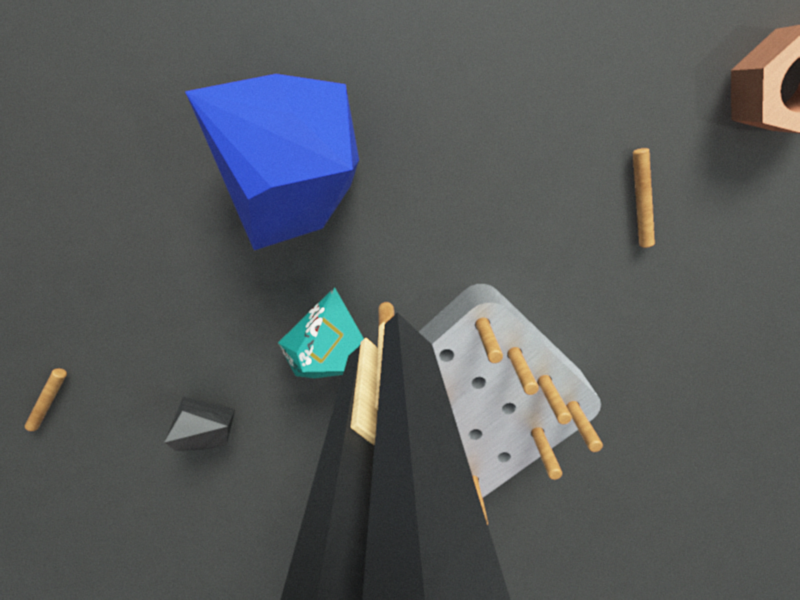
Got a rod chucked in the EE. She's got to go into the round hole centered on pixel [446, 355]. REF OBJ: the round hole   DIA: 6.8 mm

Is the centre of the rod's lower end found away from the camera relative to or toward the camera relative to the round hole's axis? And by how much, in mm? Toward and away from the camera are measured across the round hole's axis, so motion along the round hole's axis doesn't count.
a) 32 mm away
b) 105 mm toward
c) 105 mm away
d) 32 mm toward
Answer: d

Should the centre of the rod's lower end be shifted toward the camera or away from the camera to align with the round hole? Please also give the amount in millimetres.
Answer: 32 mm away

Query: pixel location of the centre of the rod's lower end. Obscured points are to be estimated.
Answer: x=386, y=308

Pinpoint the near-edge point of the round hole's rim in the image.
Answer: x=446, y=348

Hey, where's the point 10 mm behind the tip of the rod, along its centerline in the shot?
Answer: x=386, y=320

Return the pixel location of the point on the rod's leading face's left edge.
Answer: x=379, y=309

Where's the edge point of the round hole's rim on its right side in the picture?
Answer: x=454, y=354

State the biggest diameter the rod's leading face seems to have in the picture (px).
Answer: 13

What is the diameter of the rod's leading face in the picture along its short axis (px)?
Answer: 11

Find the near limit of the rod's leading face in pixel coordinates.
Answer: x=385, y=303

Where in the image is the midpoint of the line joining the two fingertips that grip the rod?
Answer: x=390, y=347

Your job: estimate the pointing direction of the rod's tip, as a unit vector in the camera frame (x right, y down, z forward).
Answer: [-0.05, -0.40, 0.92]

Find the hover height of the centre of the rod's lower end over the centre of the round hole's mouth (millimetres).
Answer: 13

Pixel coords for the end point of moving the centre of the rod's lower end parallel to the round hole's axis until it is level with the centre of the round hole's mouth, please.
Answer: x=386, y=295
